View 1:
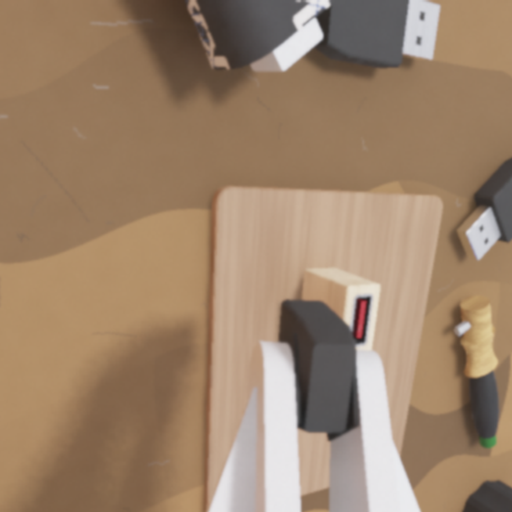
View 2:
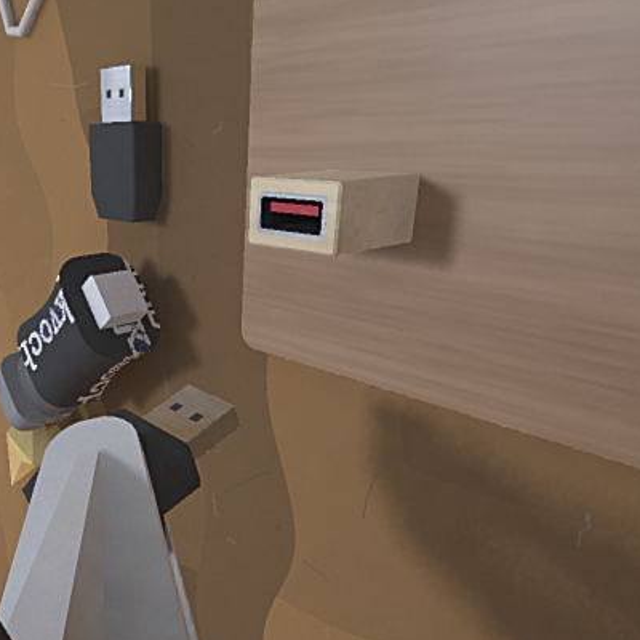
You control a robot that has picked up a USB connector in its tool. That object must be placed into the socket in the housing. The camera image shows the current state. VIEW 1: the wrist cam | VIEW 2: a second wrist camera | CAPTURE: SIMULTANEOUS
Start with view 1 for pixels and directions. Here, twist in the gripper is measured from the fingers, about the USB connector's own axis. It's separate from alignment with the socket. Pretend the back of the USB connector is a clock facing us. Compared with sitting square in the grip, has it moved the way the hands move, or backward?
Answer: It has moved backward, 3°.

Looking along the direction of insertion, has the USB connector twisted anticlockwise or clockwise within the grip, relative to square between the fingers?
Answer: anticlockwise

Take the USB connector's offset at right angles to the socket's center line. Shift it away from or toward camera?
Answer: Away

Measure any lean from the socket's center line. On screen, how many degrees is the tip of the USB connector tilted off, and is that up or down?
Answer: 7°, up

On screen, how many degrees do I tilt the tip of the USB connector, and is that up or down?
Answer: 7°, down

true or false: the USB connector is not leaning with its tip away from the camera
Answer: false

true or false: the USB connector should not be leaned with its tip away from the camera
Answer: true
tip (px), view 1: (285,329)
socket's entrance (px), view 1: (360,320)
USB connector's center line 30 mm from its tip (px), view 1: (323,380)
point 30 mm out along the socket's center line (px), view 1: (446,359)
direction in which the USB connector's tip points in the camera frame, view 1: [-0.26, -0.38, 0.88]
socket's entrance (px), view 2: (290,215)
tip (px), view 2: (214,404)
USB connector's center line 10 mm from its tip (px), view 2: (170,437)
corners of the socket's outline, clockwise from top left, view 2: (261,195), (323,201), (321,236), (259,228)
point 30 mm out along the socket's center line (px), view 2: (135,236)
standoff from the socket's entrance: 11.2 mm
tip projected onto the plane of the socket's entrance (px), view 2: (261,389)
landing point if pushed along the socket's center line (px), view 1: (258,314)

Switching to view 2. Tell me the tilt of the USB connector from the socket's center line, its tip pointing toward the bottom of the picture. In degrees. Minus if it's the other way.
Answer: -19

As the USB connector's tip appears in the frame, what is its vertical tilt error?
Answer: Tip tilted up
